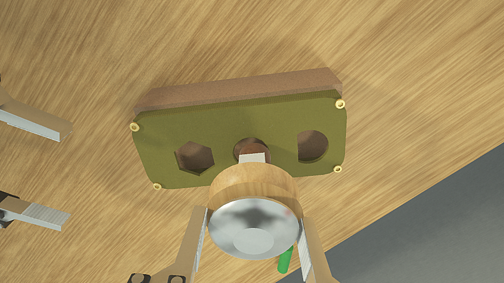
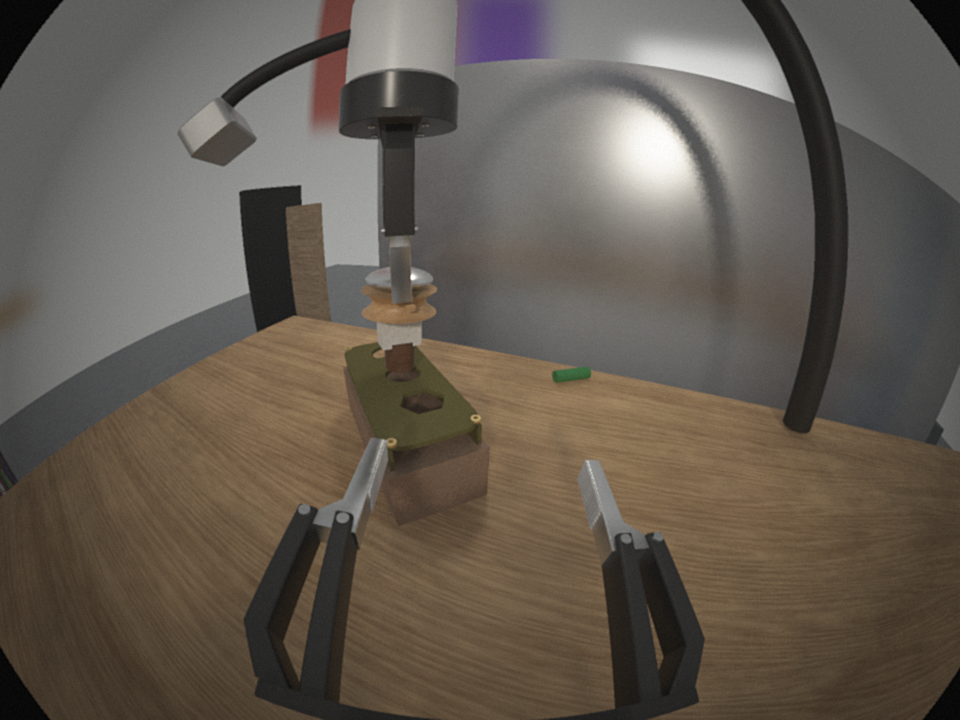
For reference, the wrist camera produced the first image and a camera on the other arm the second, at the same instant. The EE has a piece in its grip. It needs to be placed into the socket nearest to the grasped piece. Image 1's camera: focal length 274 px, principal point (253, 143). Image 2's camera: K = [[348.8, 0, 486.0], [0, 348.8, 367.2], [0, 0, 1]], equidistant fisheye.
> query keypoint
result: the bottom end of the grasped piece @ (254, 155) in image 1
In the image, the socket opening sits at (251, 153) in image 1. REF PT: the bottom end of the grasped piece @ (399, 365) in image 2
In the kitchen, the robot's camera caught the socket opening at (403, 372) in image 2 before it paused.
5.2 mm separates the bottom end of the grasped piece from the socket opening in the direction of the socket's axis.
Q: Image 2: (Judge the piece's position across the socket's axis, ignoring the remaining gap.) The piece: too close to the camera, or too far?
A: Too far
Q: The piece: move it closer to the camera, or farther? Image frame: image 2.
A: Closer
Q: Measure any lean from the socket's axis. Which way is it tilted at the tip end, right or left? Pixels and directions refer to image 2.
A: left
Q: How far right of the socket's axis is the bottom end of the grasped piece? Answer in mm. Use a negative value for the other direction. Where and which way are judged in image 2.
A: -2
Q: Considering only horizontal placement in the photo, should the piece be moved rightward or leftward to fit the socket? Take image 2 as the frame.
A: It should be moved rightward.
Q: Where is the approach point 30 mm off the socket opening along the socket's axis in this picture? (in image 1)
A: (250, 177)
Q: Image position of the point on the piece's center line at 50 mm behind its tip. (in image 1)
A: (254, 203)
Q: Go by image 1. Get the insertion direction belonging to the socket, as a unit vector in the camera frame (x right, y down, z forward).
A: [0.00, -0.51, 0.86]
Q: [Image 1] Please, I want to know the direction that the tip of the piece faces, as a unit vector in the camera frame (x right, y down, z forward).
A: [0.02, -0.54, 0.84]
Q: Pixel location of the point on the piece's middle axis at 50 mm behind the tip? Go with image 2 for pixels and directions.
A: (398, 304)
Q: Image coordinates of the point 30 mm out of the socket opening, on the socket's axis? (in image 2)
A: (400, 337)
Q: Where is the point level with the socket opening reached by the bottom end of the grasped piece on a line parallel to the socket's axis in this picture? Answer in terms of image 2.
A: (400, 371)
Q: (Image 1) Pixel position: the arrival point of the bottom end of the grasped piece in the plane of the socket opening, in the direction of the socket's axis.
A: (254, 151)
